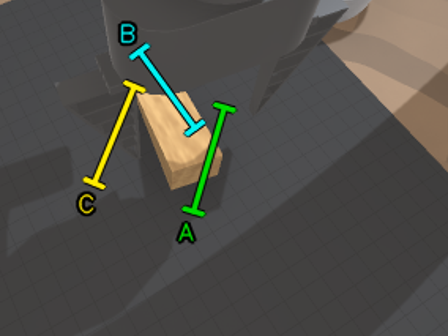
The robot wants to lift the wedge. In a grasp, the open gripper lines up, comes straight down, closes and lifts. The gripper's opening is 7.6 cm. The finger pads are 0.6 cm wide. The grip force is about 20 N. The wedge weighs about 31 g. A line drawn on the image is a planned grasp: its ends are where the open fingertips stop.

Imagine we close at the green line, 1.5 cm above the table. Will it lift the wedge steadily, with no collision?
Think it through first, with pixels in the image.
Open fingertips: (193, 211) and (224, 107)
Way in: clear.
The fingers overlap it by 1.5 cm from their tips.
They meet a corner or a slope.
That's too steep for friction to hold.
Answer: No
